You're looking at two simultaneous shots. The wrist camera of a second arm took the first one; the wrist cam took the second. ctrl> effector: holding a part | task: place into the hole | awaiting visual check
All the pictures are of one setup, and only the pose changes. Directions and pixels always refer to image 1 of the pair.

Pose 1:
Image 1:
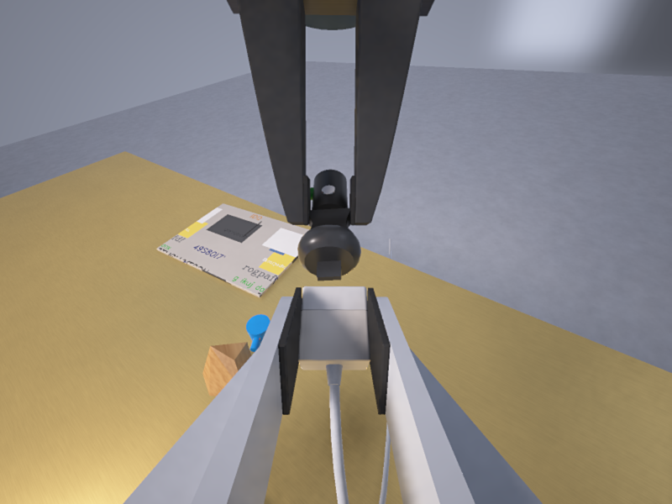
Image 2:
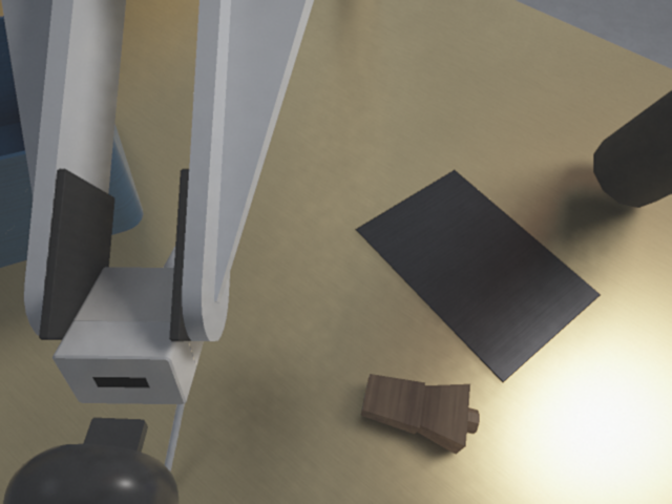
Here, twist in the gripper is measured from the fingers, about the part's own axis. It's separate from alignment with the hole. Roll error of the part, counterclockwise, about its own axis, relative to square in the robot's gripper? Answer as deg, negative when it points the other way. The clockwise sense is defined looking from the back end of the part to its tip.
-5

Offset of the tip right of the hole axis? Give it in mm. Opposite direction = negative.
-2.2

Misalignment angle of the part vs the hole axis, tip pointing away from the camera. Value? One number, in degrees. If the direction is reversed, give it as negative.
-9

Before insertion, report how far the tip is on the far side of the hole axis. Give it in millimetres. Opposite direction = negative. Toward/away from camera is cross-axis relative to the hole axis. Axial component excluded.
1.4

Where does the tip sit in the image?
(329, 278)

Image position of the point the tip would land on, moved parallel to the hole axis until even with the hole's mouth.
(328, 296)

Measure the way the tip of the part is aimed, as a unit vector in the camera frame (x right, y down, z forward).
[0.01, 0.76, -0.65]

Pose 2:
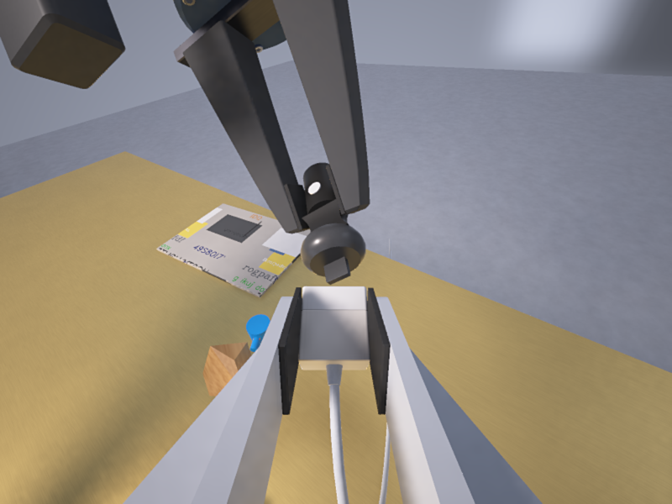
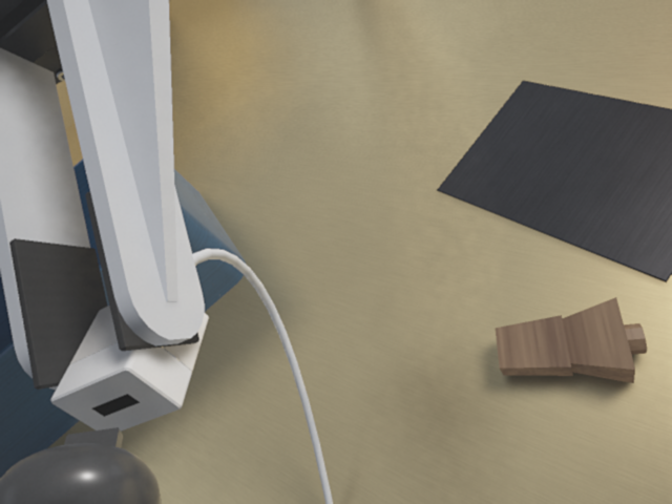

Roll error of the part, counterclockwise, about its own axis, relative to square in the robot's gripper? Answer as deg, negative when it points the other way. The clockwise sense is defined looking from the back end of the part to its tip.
0

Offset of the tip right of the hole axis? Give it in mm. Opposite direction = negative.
1.5

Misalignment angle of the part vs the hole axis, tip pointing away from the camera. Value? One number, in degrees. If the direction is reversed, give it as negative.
-5

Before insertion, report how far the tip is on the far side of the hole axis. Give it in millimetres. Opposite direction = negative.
-0.6

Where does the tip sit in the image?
(338, 279)

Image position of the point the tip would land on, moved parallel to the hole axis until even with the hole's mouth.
(338, 294)

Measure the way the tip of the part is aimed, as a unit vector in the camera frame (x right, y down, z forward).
[0.15, 0.78, -0.60]
